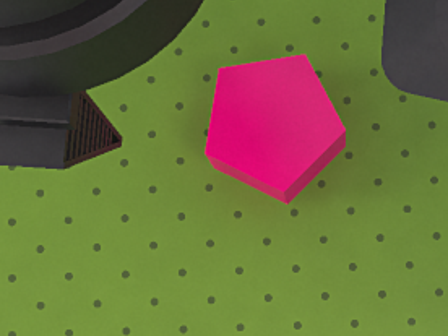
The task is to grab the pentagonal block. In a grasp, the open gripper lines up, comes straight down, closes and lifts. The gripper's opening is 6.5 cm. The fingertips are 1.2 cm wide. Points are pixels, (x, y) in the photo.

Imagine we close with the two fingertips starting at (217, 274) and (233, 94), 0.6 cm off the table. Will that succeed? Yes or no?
No
